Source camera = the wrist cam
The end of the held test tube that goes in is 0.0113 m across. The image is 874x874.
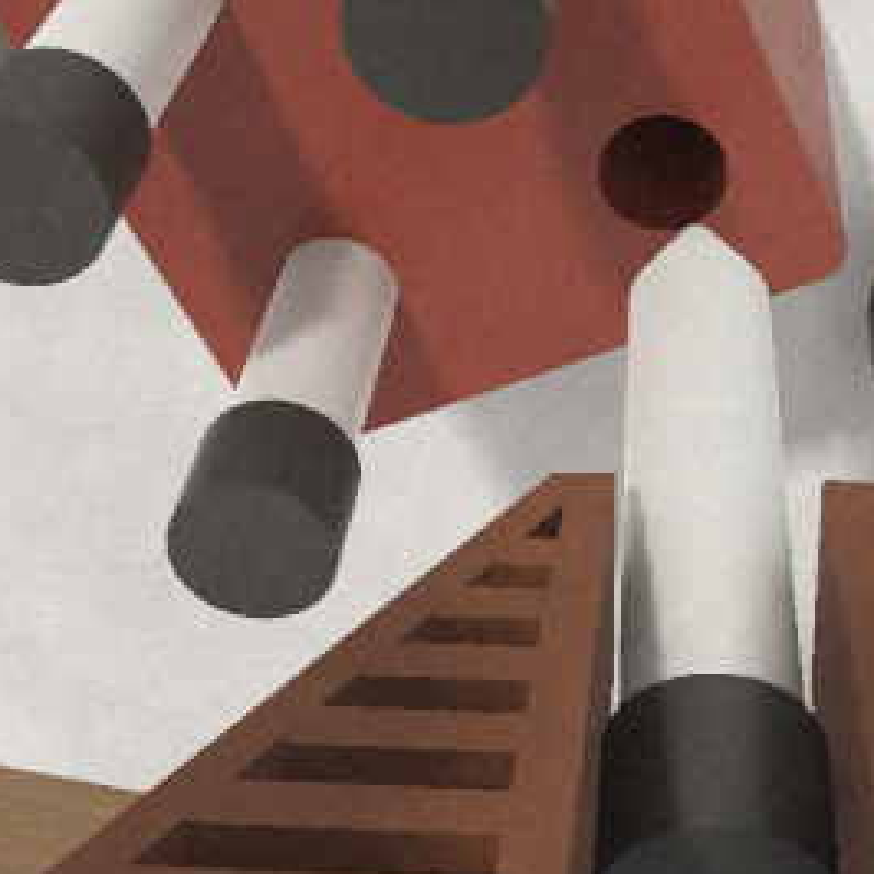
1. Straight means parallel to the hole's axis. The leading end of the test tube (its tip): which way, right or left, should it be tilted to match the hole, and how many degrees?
Right, 2°
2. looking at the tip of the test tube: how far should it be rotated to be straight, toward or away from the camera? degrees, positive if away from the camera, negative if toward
+2°
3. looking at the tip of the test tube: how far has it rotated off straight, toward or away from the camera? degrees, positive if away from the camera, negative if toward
-2°
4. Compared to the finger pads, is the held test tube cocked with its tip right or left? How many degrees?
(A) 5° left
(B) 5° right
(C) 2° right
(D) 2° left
D
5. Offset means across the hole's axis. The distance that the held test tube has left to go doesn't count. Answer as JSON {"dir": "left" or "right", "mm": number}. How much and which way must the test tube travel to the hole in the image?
{"dir": "left", "mm": 3.2}
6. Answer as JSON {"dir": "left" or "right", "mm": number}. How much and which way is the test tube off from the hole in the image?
{"dir": "right", "mm": 3.2}
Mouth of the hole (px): (662, 173)
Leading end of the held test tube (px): (696, 238)
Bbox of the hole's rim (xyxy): [597, 114, 728, 230]
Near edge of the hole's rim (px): (664, 114)
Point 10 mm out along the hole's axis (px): (659, 228)
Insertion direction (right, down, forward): [0.07, -0.53, 0.84]
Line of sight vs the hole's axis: 28°
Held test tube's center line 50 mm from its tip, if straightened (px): (688, 642)
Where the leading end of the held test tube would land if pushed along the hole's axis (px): (697, 178)
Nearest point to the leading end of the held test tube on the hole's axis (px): (659, 234)
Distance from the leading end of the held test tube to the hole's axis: 3.2 mm
